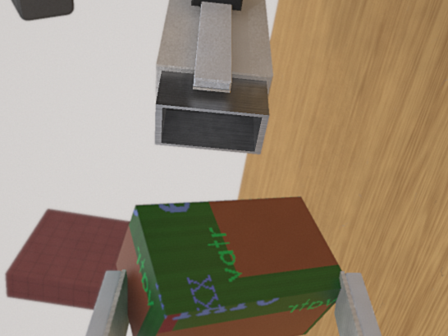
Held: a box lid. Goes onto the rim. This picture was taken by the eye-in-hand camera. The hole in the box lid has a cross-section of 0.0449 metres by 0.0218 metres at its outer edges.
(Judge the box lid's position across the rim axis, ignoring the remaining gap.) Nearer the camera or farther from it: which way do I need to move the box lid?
Farther from it.

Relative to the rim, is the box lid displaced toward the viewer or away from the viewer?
Toward the viewer

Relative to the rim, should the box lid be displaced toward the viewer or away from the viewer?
Away from the viewer

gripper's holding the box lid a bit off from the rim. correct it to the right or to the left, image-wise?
to the left

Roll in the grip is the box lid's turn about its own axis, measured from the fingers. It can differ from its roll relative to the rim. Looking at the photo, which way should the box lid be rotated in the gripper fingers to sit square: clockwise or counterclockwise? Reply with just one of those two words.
counterclockwise

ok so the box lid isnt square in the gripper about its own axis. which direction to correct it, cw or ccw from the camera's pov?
ccw

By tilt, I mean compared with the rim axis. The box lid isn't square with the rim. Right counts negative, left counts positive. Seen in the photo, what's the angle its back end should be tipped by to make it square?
20°

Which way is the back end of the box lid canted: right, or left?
It's canted right.

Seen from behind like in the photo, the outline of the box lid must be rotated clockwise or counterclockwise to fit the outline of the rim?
counterclockwise

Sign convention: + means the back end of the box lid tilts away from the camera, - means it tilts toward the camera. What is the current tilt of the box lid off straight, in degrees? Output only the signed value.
+5

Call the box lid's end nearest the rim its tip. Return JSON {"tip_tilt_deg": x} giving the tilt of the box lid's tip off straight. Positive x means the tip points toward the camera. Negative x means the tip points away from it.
{"tip_tilt_deg": 5}
